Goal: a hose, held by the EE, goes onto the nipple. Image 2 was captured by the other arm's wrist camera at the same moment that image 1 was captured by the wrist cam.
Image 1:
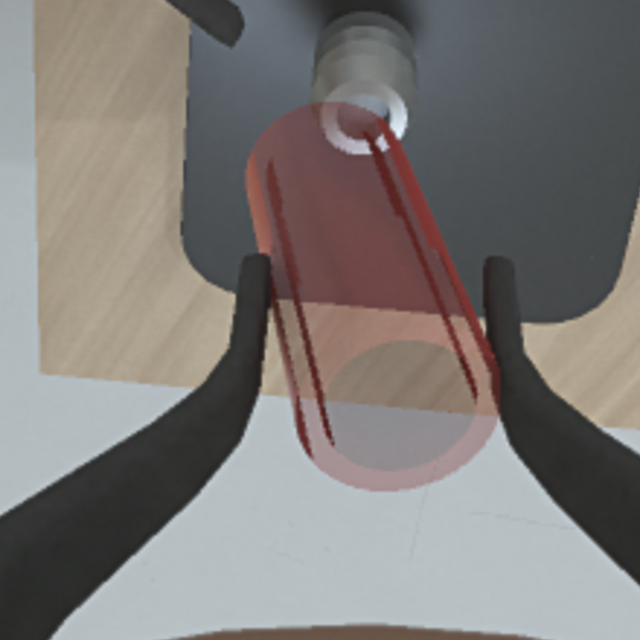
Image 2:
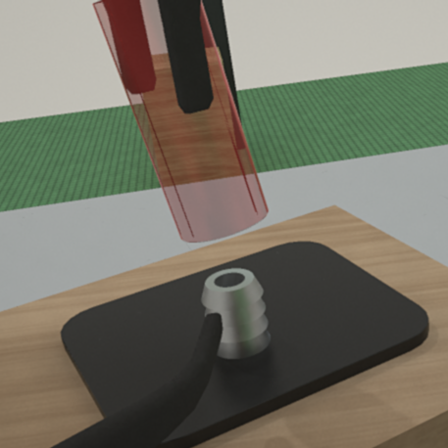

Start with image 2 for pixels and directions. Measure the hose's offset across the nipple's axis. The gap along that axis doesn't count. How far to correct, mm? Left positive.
1.4 mm
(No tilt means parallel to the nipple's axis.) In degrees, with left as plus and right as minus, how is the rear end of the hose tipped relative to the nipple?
+9°
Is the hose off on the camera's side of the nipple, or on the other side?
the camera's side
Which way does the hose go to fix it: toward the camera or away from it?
Away from the camera, 4.7 mm.
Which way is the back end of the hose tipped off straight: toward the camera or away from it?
The back end is tipped away from the camera.
